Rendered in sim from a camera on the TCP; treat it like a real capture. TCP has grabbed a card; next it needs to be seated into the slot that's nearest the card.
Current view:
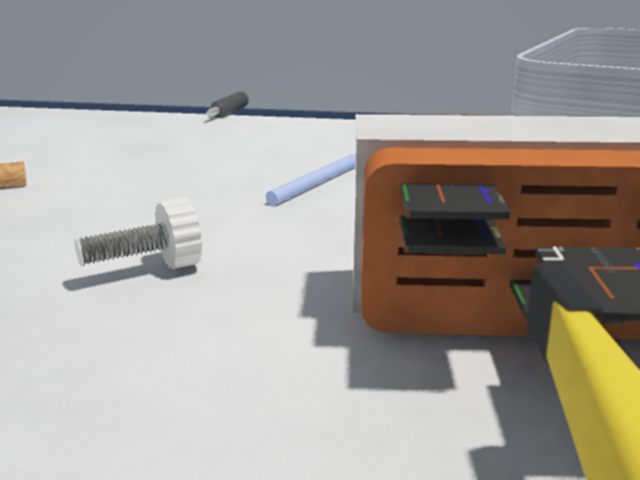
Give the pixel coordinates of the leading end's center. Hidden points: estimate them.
(586, 250)
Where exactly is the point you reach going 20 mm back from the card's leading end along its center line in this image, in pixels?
(615, 289)
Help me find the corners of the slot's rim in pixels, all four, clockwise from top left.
(517, 217), (612, 219), (610, 228), (516, 226)
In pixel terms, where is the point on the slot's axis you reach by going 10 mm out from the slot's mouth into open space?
(575, 237)
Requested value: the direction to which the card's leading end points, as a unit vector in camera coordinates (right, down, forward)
[0.05, -0.39, 0.92]
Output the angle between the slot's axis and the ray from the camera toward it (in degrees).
27
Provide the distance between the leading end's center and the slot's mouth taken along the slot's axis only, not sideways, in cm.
1.7
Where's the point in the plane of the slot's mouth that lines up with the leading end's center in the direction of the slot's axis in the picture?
(566, 225)
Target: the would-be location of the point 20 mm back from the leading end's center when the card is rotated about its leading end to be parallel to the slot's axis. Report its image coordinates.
(615, 288)
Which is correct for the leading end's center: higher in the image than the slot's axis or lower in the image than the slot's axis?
lower
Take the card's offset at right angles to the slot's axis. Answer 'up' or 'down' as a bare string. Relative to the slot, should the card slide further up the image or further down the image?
up
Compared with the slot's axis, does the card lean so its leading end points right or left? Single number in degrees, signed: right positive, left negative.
0
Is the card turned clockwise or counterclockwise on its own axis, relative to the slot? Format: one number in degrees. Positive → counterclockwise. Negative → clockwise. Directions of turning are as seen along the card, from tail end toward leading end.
1
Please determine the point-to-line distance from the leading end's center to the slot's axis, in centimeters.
0.1
